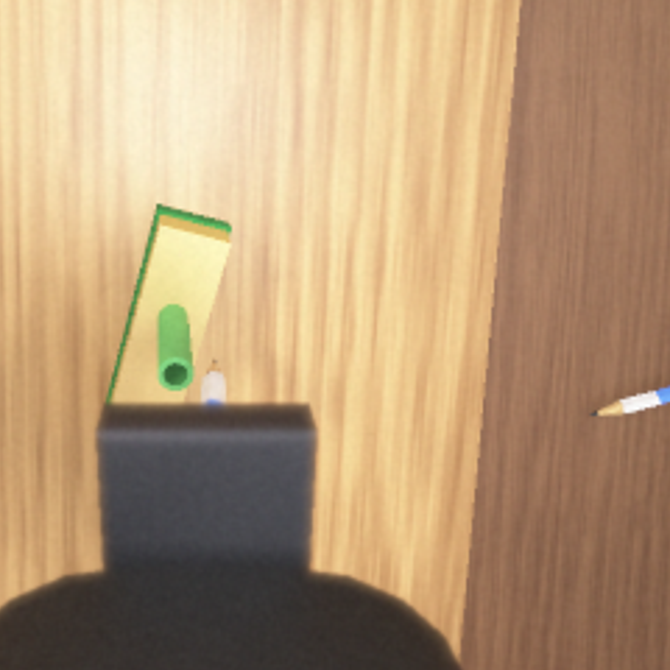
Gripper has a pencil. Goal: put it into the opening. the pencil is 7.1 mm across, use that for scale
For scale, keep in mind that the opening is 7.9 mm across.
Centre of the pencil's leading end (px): x=214, y=360
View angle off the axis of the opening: 26°
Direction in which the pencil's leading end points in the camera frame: [0.03, -0.29, 0.96]
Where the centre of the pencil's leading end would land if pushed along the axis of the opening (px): x=213, y=351

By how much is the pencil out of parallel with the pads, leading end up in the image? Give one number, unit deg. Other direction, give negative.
0

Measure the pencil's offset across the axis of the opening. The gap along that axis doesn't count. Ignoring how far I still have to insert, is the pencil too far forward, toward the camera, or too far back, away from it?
It's too far forward.

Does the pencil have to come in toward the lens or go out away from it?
out
